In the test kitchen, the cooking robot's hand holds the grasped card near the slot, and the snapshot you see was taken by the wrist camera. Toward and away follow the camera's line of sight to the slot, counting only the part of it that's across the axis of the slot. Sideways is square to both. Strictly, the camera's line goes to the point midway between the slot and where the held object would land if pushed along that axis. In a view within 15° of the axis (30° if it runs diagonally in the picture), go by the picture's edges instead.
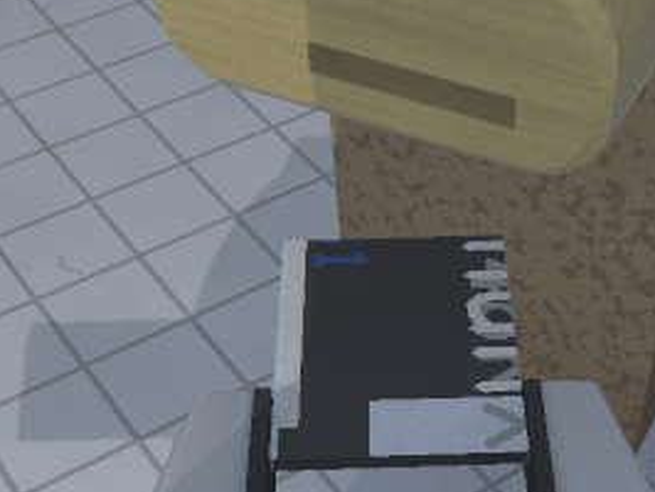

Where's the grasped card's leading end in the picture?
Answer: (393, 244)
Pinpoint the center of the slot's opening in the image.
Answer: (409, 84)
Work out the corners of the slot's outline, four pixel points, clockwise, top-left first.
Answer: (306, 40), (516, 98), (514, 130), (309, 71)
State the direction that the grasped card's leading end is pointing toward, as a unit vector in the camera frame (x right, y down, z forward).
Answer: [-0.05, -0.78, 0.63]
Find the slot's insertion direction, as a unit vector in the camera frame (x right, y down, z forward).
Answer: [0.44, -0.72, 0.54]
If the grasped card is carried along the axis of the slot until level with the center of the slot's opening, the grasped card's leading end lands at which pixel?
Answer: (445, 177)
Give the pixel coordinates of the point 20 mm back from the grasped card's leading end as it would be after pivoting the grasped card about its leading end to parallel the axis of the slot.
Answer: (301, 360)
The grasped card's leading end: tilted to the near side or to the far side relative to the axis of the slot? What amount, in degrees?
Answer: 18° to the far side
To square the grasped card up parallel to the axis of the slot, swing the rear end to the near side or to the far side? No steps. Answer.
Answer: Far side
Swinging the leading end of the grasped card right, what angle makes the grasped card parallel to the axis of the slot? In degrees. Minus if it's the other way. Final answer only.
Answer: +23
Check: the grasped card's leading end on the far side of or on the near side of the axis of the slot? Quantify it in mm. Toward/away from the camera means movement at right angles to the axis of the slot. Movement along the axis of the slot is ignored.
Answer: 6.5 mm to the far side
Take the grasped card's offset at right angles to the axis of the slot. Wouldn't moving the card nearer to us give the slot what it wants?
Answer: Yes
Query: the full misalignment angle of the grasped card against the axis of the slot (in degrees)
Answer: 29
